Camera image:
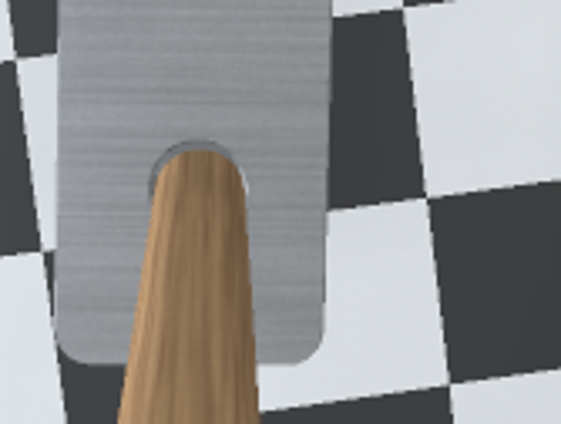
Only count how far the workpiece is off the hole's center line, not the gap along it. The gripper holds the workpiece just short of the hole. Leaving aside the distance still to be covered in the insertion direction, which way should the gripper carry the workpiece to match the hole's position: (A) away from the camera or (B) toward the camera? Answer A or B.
A
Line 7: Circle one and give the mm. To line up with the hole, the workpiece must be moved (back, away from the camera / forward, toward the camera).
Back, away from the camera, 4.7 mm
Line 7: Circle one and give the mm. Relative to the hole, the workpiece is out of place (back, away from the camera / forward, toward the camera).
Forward, toward the camera, 4.7 mm
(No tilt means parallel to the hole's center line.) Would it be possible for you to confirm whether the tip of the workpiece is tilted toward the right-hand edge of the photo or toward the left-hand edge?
It is tilted toward the right-hand edge.
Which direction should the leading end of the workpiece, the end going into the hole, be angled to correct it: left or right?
left
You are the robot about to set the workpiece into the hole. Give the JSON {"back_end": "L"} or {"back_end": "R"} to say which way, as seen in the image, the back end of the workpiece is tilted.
{"back_end": "L"}
